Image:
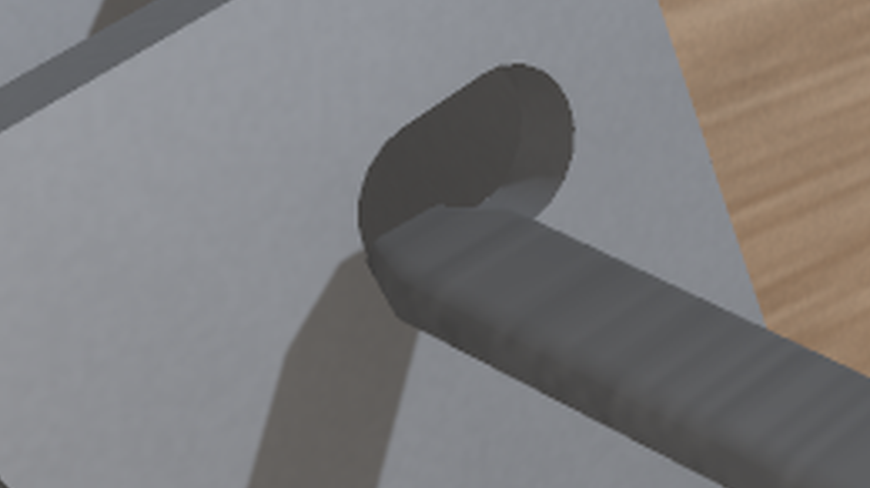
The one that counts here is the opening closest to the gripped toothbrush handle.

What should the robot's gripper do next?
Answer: Tilt the gripped toothbrush handle's tail end 8° up in the image and 7° towards the camera, pivoting on its leading end. Twist it 7° counterclockwise, as seen from its tail end. Shift the gripped toothbrush handle 4.2 mm up in the image and 4.1 mm away from the camera. Then slide it straight in.
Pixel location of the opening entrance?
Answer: (471, 173)
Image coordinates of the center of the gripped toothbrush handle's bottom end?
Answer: (407, 238)
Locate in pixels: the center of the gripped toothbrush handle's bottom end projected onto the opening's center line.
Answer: (491, 178)
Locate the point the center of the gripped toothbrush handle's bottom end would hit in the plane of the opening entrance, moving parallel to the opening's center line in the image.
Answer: (387, 232)
